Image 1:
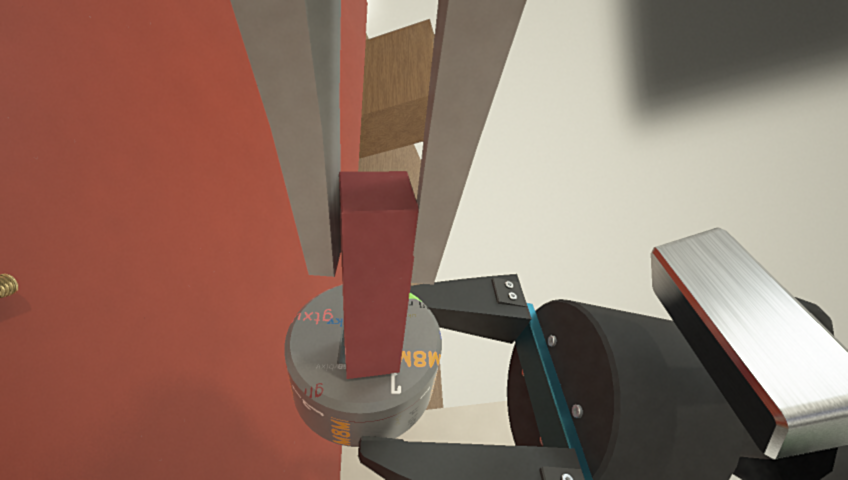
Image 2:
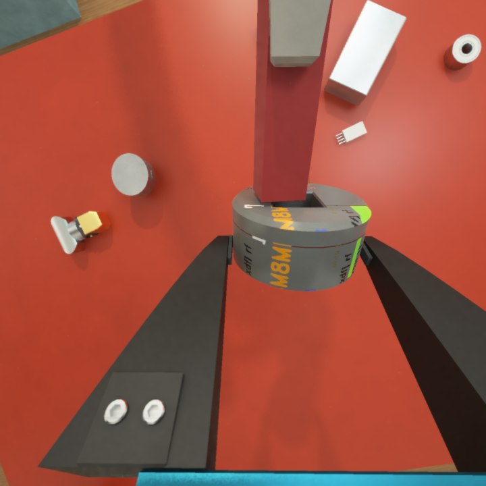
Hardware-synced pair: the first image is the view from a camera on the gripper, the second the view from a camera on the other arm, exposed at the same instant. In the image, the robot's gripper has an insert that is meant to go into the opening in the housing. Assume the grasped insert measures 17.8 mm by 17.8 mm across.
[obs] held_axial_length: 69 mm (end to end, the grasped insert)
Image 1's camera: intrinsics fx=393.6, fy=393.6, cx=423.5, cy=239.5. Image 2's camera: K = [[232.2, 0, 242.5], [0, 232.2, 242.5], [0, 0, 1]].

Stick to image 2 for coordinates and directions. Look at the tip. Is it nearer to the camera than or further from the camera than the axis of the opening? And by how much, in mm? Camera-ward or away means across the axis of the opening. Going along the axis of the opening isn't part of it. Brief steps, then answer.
Image 2: tip at [277, 195], opening at [294, 198]
Image 1: tip at [370, 353], opening at [369, 338]
Let g be the gap along the axis, d the offset away from image 2's camera, and s the offset to the right in image 2
s ≈ -7.4 mm
In image 2 it looks 1.0 mm out along the axis: 0.95 g + 0.31 d + 0.01 s = 1.0
In image 1 it looks 0.6 mm across the axis (right is positive): -0.98 d + 0.21 s = 0.6
Solving: g = 1.8 mm, d = -2.2 mm
So: nearer, 2.2 mm
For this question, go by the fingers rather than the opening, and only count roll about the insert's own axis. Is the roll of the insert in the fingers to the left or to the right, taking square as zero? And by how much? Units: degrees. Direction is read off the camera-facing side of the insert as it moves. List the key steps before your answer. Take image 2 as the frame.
Across its tip, its midline runs from [256, 196] to [297, 194]
Square in the fingers, that would run from [256, 194] to [298, 195]
So it's rolled about 12° to the right
So: right, 12 deg
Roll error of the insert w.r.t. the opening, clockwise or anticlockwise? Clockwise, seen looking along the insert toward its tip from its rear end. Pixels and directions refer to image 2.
anticlockwise
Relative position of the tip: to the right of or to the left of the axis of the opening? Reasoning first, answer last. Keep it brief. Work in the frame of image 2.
Tip at [277, 195], opening at [294, 198]
Gap along the axis ≈ 1.8 mm
Pushed straight in, it lands at [277, 199]
Its miss has a component of 17.4 px to the left
Scale that way ≈ 2.36 px/mm
Offset = 17.4 / 2.36 = 7.4 mm
So: left
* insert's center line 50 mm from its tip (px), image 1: [375, 247]
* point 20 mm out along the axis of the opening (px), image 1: [371, 303]
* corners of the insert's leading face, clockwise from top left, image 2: [253, 190], [290, 188], [305, 201], [261, 203]
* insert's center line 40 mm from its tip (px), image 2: [286, 80]
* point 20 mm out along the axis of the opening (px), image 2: [300, 149]
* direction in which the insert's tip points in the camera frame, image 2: [0.00, 0.87, 0.49]
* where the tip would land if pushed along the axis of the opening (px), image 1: [370, 356]
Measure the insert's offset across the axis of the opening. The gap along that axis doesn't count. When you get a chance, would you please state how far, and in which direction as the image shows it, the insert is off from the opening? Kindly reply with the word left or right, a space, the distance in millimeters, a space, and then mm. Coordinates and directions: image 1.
right 0.6 mm
